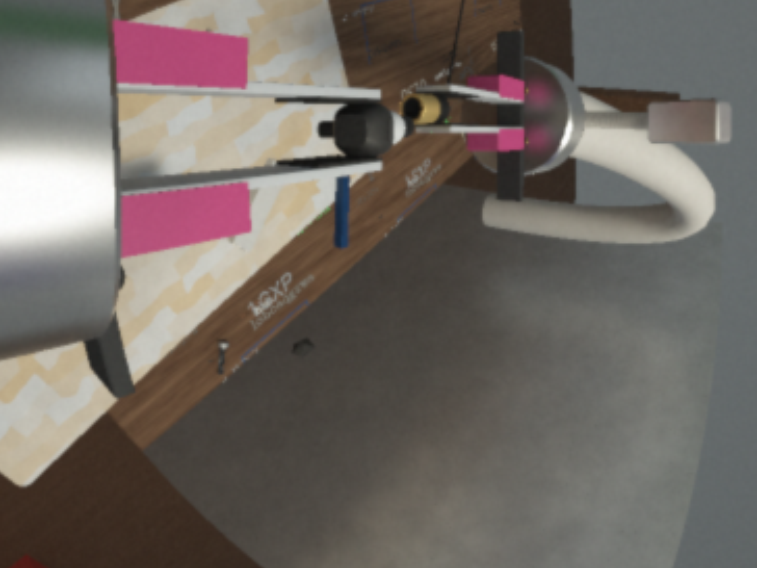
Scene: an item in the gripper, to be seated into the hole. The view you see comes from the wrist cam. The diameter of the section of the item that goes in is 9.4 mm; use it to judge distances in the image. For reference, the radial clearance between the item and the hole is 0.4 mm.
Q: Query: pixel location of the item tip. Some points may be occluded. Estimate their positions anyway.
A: x=405, y=126
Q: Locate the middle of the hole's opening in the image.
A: x=411, y=108
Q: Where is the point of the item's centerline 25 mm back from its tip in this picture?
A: x=384, y=128
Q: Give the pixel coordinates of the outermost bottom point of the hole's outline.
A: x=412, y=119
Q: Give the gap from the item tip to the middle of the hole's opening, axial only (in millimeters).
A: 8
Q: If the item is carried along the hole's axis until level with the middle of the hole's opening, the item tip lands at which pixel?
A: x=414, y=126
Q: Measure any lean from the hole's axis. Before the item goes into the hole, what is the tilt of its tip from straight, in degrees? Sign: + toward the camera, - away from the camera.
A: -15°
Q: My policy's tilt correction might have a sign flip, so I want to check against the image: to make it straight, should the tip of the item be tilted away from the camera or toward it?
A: The tip should be tilted toward the camera.
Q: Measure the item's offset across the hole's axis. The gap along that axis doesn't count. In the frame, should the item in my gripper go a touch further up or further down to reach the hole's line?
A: up
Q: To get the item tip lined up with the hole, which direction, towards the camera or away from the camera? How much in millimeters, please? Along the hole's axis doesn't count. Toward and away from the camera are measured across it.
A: 2 mm away
